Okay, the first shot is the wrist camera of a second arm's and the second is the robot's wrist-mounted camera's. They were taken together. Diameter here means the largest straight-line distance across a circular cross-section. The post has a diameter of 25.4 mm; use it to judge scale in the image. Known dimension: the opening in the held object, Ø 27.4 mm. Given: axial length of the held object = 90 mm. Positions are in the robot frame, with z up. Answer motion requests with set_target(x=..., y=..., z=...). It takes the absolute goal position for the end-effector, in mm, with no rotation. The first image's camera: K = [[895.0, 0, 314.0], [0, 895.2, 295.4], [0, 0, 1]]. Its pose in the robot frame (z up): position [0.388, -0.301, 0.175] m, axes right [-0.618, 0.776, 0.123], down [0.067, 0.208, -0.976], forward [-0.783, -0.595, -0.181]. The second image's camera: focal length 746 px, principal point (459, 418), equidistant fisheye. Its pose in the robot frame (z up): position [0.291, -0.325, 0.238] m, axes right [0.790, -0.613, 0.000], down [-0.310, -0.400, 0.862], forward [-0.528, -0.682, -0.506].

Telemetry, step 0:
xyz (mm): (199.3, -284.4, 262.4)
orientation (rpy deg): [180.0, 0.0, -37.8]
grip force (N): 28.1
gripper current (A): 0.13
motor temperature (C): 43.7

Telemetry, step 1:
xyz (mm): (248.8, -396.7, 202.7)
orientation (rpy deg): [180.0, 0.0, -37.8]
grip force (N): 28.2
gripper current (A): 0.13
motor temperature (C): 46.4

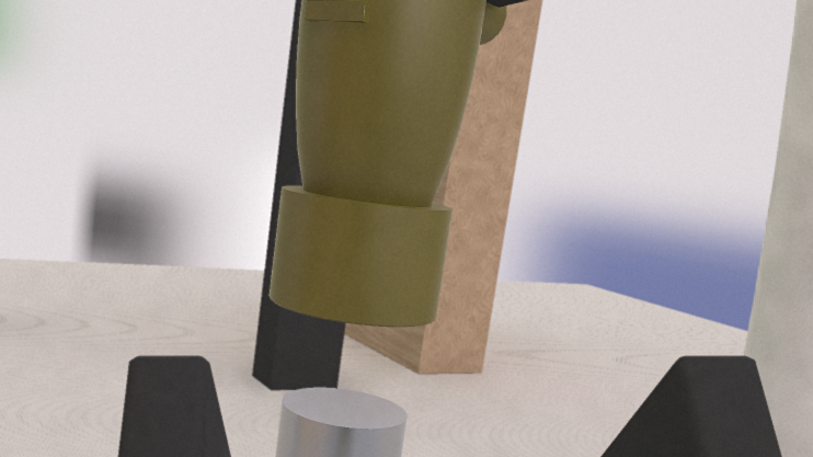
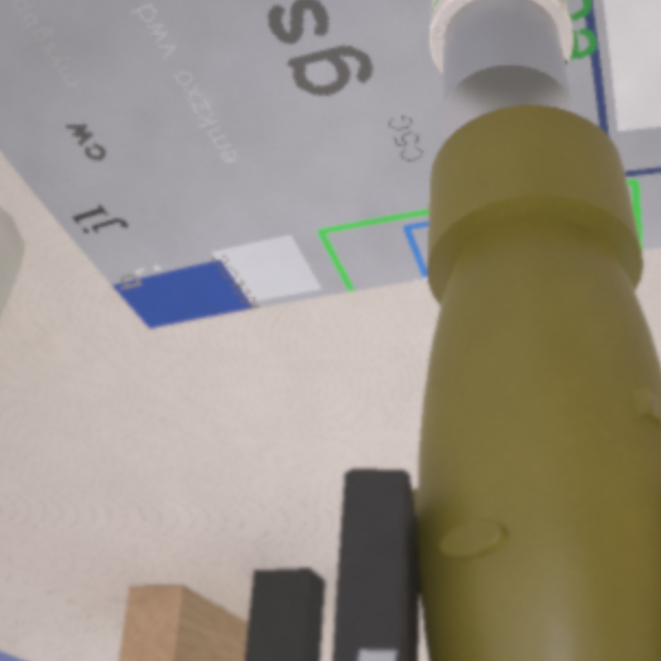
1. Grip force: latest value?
28.2 N
